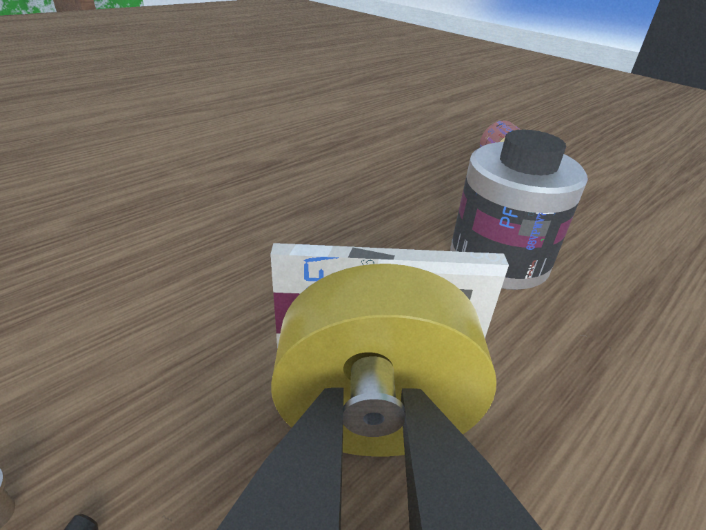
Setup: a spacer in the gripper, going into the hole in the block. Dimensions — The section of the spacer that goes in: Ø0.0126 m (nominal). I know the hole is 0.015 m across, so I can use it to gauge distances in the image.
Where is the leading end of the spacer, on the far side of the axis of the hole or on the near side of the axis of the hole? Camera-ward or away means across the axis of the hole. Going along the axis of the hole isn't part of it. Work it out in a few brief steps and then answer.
Leading end at (372, 370), hole at (368, 369)
Gap along the axis ≈ 2.3 mm
Pushed straight in, it lands at (372, 364)
Its miss has a component of 4.4 px to the near side
Scale that way ≈ 2.21 px/mm
Offset = 4.4 / 2.21 = 2.0 mm
=> near side

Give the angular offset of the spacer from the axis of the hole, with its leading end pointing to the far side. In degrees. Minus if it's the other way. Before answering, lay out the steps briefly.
Leading end at (372, 370)
10 mm back along its center line: (373, 399)
If it were straight, that would be at (373, 399)
The difference has a component of 0.0 px to the near side
At about 2.24 px/mm, that's 0.0 / 2.24 = 0.0 mm
Its tail end leans asin(0.0 / 10) = 0° that way
=> 0

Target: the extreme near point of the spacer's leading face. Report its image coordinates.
(371, 356)

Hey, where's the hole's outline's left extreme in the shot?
(343, 369)

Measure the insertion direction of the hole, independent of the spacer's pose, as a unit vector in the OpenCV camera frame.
[0.01, -0.61, 0.80]

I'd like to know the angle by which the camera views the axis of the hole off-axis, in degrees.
50
